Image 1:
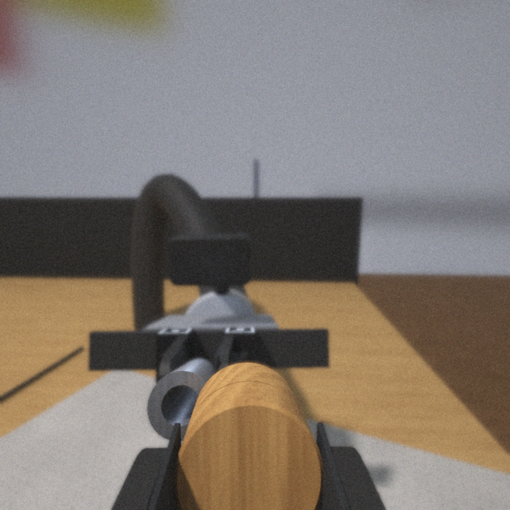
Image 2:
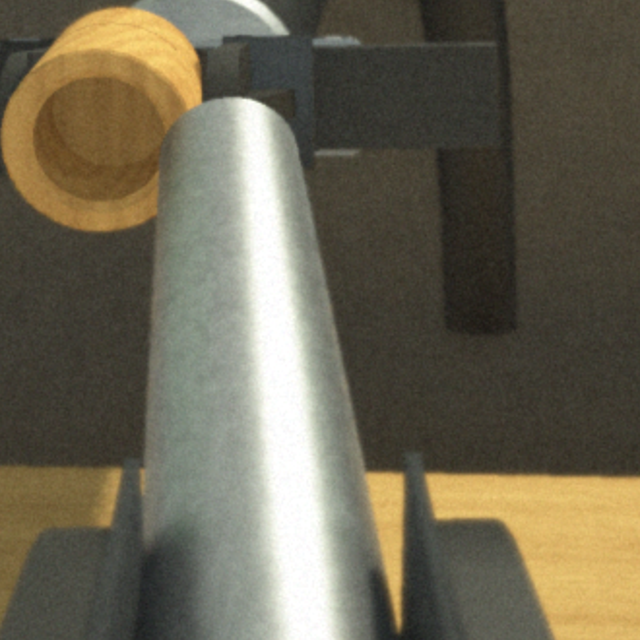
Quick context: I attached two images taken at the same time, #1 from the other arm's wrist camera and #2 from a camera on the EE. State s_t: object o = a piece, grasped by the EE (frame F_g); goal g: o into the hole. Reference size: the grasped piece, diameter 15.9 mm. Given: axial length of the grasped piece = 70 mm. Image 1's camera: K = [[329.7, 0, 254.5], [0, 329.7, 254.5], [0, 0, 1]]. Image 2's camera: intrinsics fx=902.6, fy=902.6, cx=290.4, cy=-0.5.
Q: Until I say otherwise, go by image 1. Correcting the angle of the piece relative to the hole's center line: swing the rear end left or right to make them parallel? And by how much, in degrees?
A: right, 1°
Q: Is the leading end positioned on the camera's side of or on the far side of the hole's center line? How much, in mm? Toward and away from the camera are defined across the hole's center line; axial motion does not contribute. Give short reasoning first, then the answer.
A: Image 1: leading end at [180, 405], hole at [246, 414]
Image 2: leading end at [228, 158], hole at [98, 143]
Let g be the gap along the axis, d the offset away from image 1's camera, and s the offset to the right in image 1
s ≈ -15.6 mm
In image 1 it looks 3.1 mm out along the axis: 0.38 g - 0.9 d - 0.23 s = 3.1
In image 2 it looks -4.0 mm out along the axis: 0.38 g + 0.74 d + 0.56 s = -4.0
Solving: g = 6.3 mm, d = 3.2 mm
Answer: far side, 3.2 mm
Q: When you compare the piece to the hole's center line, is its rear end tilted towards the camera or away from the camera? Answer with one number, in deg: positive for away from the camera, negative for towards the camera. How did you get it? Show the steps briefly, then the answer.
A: Leading end at [180, 405]
50 mm back along its center line: [195, 382]
If it were straight, that would be at [203, 355]
The difference has a component of 26.5 px away from the camera
At about 2.61 px/mm, that's 26.5 / 2.61 = 10.2 mm
Its rear end leans asin(10.2 / 50) = 12° that way, so its leading end points towards the camera
Answer: 12
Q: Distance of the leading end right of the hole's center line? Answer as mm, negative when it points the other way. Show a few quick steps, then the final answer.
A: Leading end at [180, 405], hole at [246, 414]
Gap along the axis ≈ 6.2 mm
Pushed straight in, it lands at [175, 415]
Its miss has a component of 69.0 px left
Scale that way ≈ 4.43 px/mm
Offset = 69.0 / 4.43 = 15.6 mm
Answer: -15.6
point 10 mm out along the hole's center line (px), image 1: [245, 398]
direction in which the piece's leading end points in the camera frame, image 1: [0.10, -0.26, -0.96]
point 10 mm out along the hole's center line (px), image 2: [83, 175]
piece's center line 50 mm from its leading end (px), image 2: [262, 584]
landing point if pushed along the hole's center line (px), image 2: [229, 139]
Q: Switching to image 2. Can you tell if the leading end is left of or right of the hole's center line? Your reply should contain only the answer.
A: right
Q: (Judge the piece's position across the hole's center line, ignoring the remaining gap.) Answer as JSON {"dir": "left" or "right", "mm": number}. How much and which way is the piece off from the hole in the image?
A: {"dir": "right", "mm": 15.3}
